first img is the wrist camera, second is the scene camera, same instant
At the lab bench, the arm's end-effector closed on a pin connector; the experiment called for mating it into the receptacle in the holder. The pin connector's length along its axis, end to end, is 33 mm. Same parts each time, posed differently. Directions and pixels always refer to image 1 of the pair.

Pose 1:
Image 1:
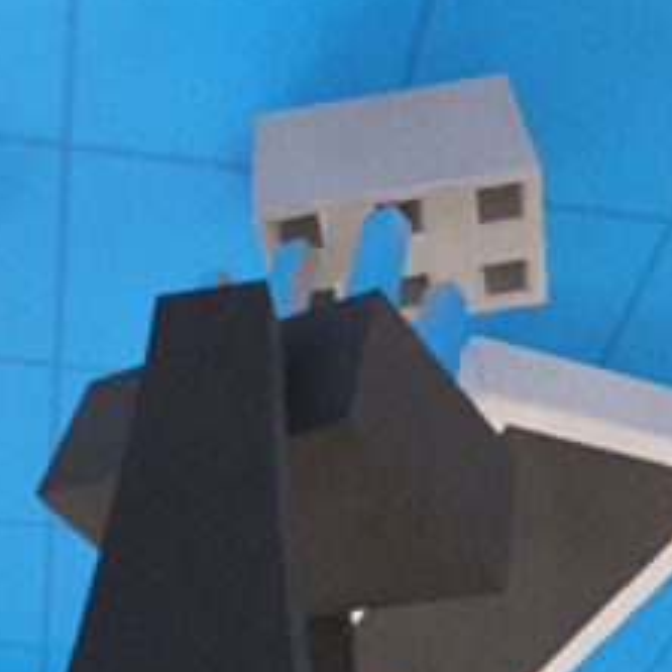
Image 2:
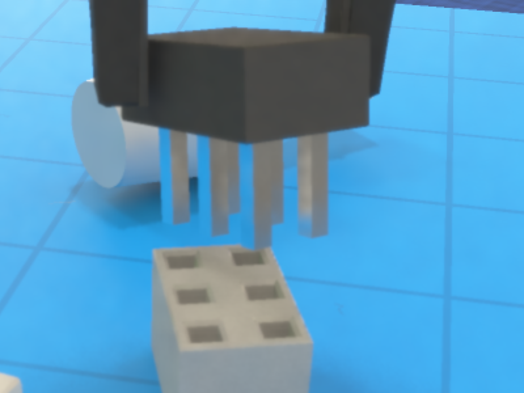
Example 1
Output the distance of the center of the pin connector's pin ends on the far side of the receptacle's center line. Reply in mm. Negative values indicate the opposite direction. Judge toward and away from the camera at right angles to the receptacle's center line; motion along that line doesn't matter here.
-3.5
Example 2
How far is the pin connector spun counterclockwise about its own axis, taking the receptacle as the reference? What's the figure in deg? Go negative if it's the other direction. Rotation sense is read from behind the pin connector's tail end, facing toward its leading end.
+25
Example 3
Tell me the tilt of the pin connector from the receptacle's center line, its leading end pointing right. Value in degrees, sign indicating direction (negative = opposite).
+15
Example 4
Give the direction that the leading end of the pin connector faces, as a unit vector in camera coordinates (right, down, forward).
[0.24, -0.63, 0.74]

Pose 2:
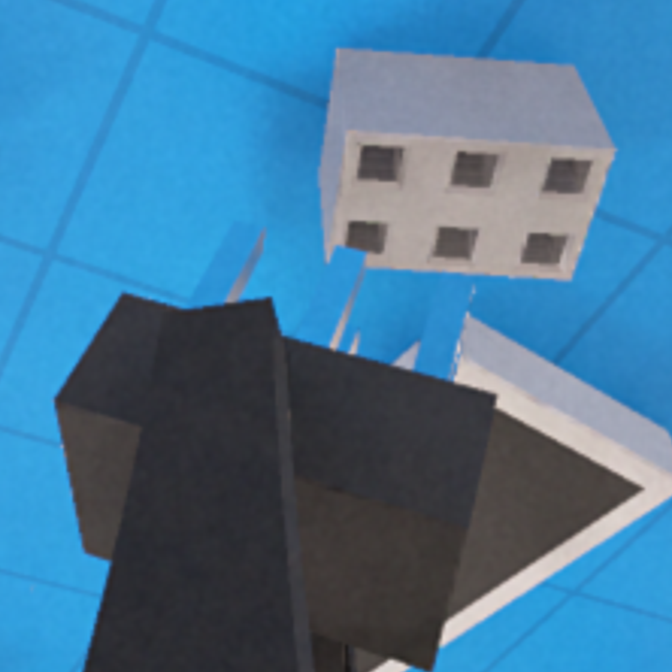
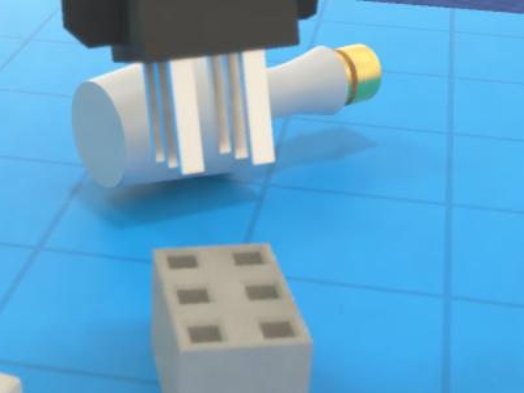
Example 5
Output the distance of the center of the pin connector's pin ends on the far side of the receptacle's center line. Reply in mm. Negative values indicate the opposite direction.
-4.1
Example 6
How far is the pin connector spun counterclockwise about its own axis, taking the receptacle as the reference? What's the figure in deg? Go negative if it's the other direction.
+4
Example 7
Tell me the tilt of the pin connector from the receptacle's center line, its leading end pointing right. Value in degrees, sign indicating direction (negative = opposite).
+20
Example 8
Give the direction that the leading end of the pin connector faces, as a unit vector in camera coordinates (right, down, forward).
[0.33, -0.60, 0.73]

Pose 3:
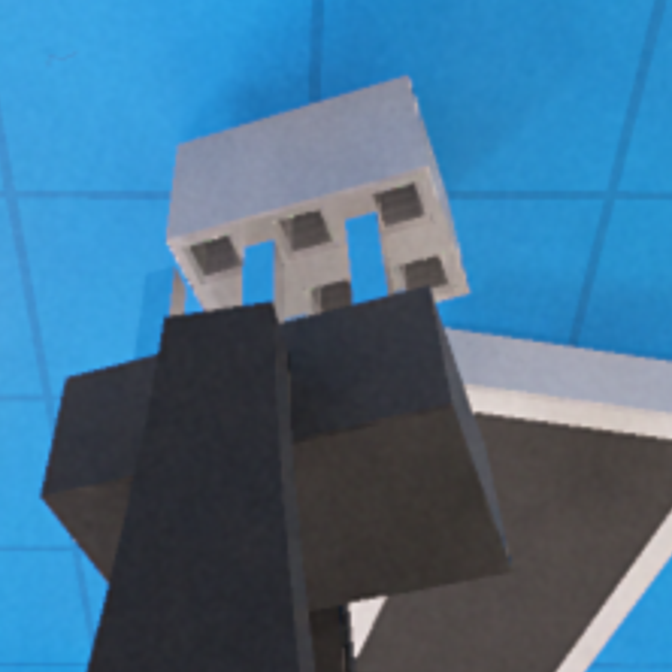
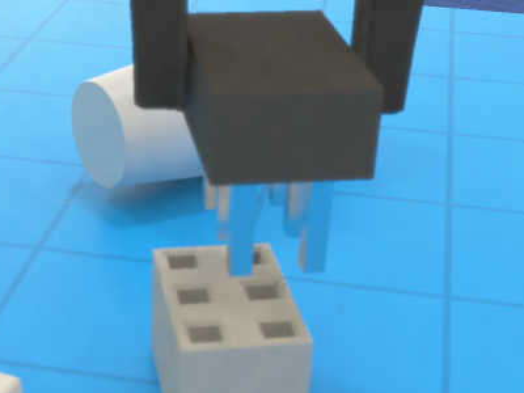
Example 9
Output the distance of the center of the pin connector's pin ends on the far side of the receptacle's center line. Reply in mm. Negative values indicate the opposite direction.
-4.6
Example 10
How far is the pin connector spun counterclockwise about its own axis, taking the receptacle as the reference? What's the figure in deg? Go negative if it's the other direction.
0
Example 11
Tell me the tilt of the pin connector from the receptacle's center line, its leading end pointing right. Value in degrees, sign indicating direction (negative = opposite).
0
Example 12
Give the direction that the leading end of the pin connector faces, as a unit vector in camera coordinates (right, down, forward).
[0.00, -0.59, 0.81]

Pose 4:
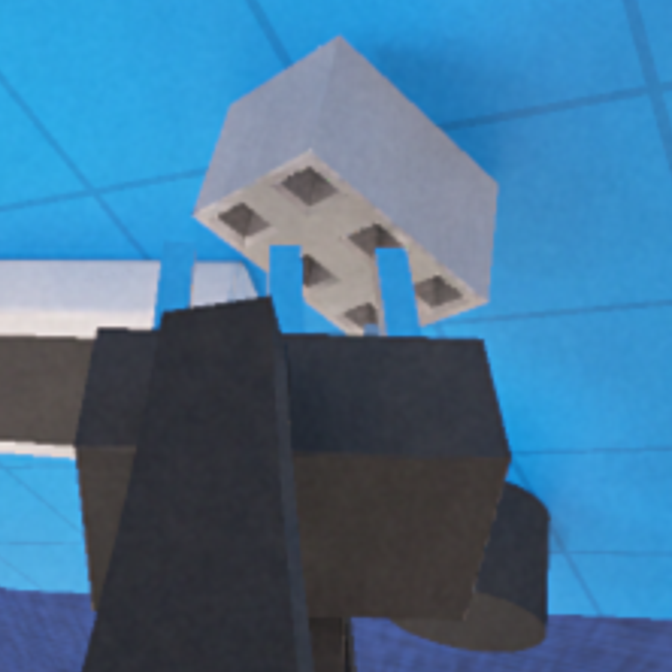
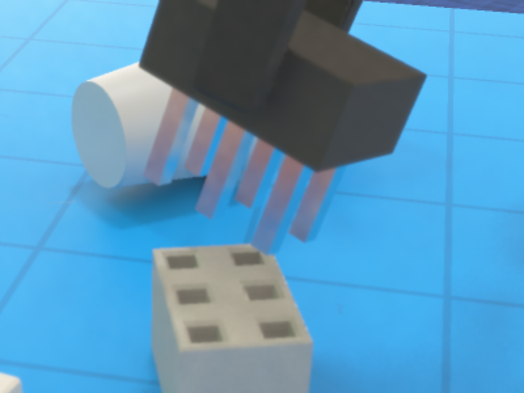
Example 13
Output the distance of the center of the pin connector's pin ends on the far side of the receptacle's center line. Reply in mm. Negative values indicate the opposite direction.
-6.2
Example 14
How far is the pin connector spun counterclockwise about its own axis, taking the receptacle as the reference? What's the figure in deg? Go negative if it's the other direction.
+43
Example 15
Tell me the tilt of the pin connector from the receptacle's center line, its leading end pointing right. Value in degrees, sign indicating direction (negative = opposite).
-11
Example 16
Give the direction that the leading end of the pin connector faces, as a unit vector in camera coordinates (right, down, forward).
[0.00, -0.59, 0.81]
